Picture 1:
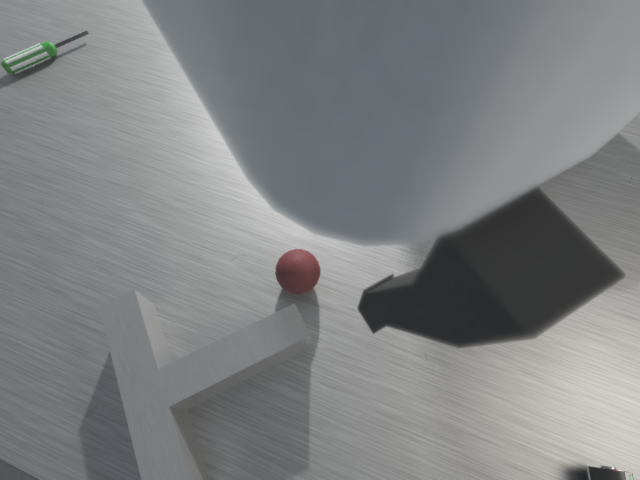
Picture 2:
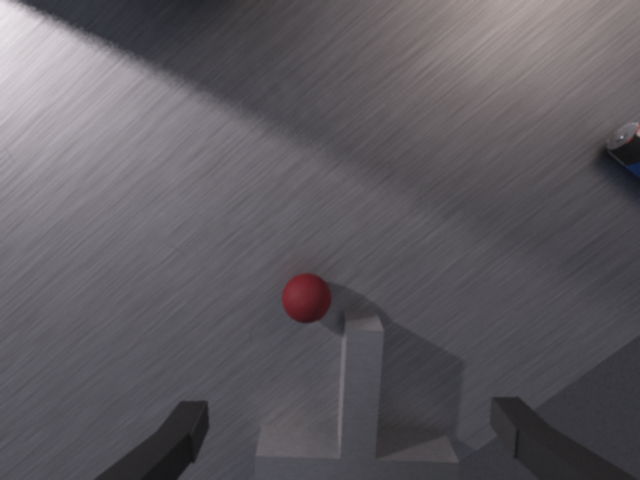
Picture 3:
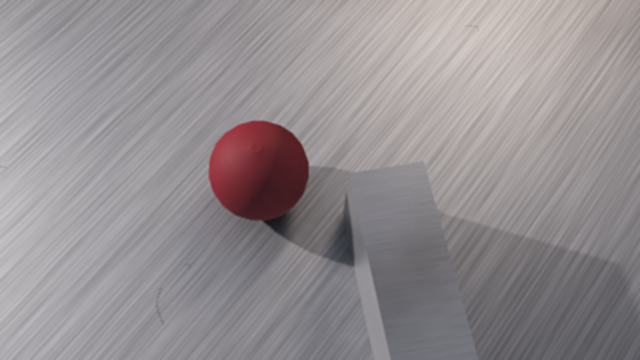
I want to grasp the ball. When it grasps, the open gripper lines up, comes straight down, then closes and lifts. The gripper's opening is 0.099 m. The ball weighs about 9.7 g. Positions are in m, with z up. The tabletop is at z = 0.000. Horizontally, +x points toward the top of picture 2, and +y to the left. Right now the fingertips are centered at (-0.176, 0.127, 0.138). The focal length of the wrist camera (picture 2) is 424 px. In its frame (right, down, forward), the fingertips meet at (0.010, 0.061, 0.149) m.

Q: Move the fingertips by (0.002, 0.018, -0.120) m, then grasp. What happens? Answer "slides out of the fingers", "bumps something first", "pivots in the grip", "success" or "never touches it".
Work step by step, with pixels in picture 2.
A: Open fingertips: (227, 301) and (385, 299)
Their height above the table: 0.018 m
Way in: clear.
The fingers overlap it by 0.014 m from their tips.
Width at the pads: 0.030 m
Once gripped, the pads press on it about 10° from head-on.
Weight: about 9.7 g
Center of mass: (306, 298), 0.001 m horizontally from the middle of where it's gripped
The pads can hold that.
Answer: success

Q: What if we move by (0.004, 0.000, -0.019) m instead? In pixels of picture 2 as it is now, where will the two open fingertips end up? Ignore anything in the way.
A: (220, 377) and (471, 374)
